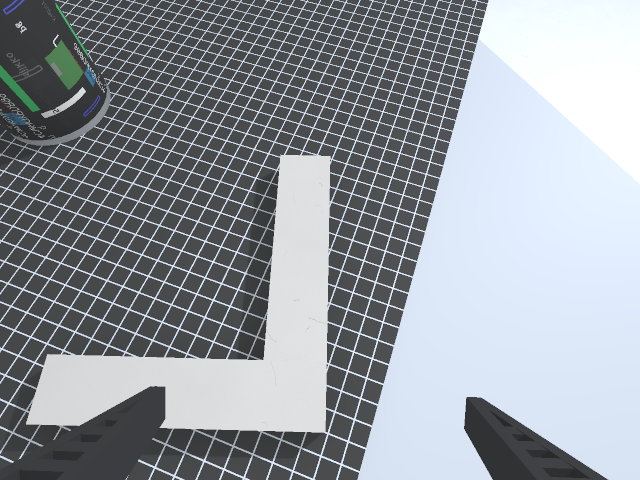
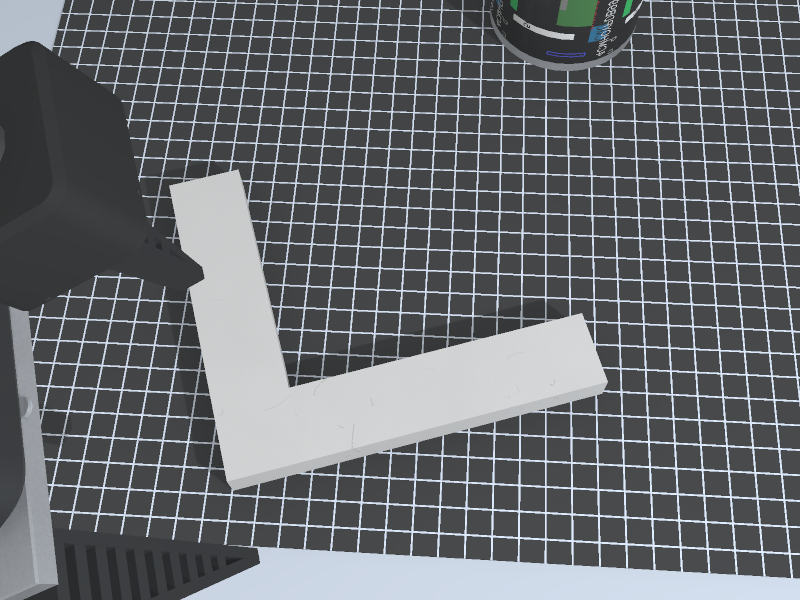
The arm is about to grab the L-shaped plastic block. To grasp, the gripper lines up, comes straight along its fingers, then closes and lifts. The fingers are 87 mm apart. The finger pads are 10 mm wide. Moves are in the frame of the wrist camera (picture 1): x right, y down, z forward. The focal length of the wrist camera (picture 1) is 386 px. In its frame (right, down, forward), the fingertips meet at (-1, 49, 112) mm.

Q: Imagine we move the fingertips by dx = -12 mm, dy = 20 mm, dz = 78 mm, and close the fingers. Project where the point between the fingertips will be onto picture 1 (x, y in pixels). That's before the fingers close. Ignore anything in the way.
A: (293, 378)

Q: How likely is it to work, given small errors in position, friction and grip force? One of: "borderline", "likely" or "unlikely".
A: unlikely

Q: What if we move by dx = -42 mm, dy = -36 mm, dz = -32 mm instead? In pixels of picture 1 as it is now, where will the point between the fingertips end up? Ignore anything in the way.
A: (109, 302)

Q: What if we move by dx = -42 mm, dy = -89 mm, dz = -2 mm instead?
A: (168, 100)
